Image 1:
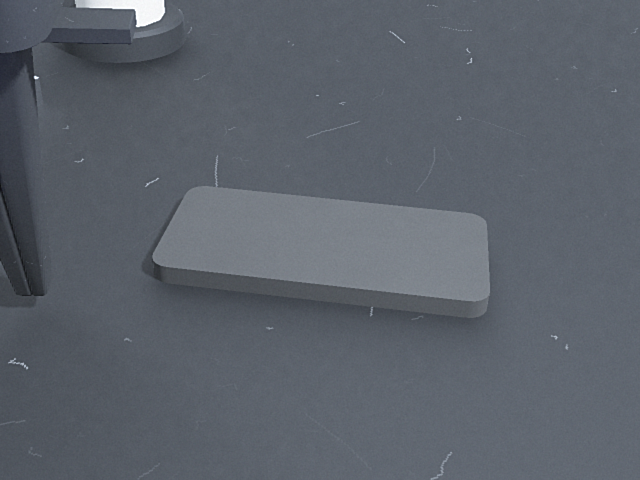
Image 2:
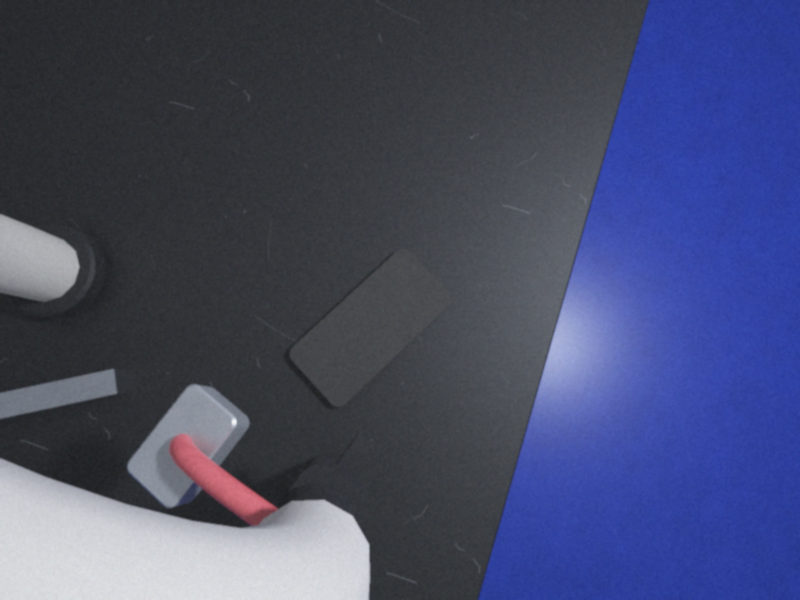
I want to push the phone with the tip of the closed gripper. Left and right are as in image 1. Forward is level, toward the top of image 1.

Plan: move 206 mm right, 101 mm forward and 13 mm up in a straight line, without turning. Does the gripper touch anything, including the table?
No
